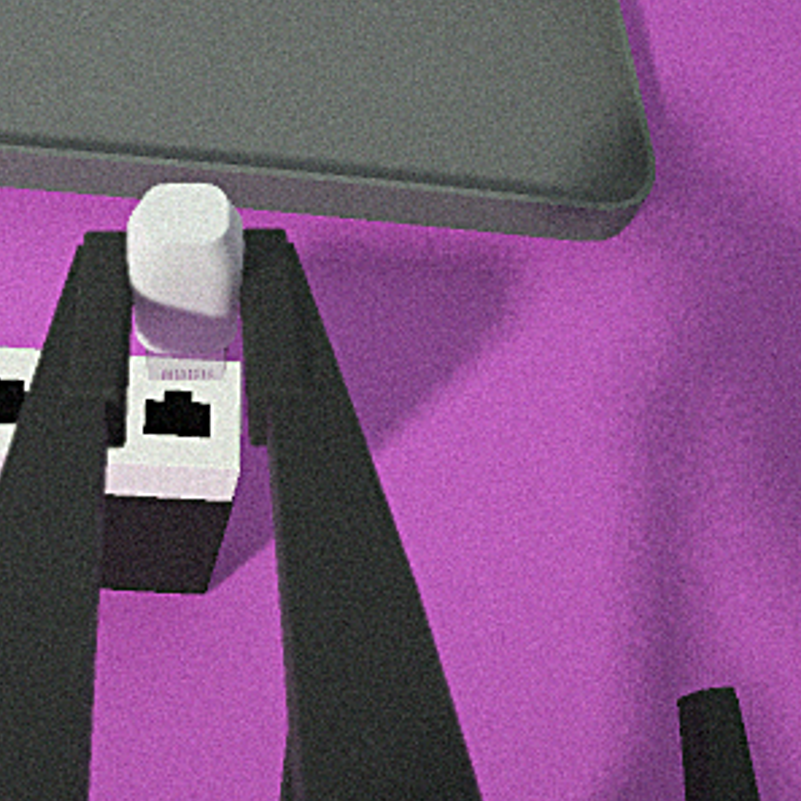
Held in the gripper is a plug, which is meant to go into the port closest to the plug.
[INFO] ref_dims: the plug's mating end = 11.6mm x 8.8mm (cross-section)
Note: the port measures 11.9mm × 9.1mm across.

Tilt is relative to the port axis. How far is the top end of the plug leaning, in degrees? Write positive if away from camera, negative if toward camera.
-4°
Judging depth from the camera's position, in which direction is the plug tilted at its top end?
Toward the camera's position
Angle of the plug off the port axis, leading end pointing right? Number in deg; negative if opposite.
3
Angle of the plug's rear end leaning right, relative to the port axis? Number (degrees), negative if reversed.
-3
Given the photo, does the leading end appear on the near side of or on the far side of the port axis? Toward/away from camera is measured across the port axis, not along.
near side
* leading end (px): (186, 360)
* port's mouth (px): (177, 418)
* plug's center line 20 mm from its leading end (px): (186, 302)
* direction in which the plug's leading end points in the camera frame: [0.02, 0.48, 0.88]
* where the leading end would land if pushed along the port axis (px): (175, 439)
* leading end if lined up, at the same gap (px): (188, 337)
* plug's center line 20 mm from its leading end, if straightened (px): (195, 295)
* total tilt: 5°
